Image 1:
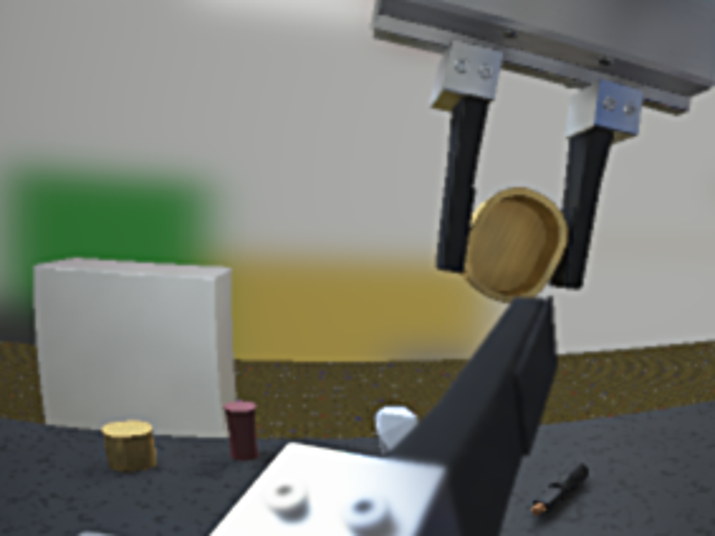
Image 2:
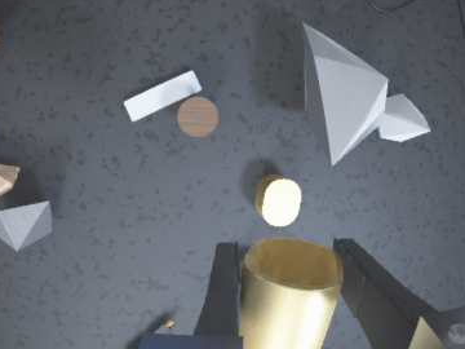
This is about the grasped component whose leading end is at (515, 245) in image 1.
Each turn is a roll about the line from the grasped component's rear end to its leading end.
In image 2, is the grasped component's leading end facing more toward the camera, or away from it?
Toward
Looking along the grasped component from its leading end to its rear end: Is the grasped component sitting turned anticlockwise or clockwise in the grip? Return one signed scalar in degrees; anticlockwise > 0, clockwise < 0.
-19
